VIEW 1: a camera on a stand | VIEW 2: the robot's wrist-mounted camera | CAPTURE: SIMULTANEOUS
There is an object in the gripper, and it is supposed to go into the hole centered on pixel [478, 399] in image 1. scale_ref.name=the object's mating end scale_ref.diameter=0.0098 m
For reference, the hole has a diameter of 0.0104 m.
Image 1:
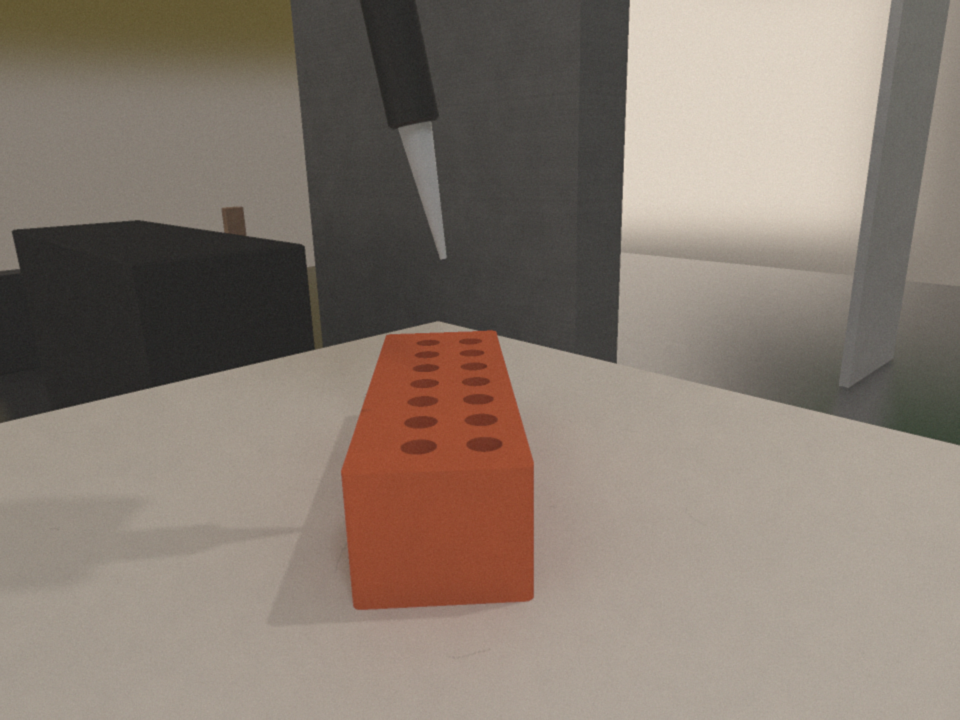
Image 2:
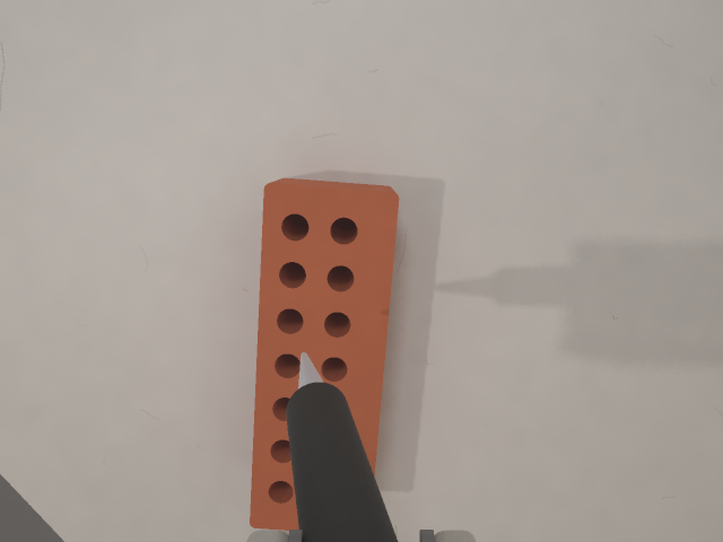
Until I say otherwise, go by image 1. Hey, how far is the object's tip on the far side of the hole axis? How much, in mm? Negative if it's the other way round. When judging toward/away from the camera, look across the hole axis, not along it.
-4.2
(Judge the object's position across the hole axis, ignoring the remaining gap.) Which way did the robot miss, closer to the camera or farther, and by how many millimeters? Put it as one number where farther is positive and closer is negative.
-4.2 mm
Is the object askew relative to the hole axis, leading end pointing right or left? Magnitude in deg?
right, 10 deg
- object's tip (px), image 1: (443, 258)
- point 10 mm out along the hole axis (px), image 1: (477, 370)
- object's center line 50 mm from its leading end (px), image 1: (406, 87)
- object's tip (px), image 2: (304, 355)
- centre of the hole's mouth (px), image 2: (290, 321)
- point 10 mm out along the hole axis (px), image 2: (286, 328)
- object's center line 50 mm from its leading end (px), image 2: (321, 428)
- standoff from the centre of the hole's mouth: 48.0 mm
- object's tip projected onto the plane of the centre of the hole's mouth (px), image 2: (315, 313)
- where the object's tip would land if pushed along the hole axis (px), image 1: (449, 404)
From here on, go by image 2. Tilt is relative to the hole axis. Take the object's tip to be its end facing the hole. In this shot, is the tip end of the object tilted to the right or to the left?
It's tilted to the left.
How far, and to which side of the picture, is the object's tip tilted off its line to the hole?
9° to the left
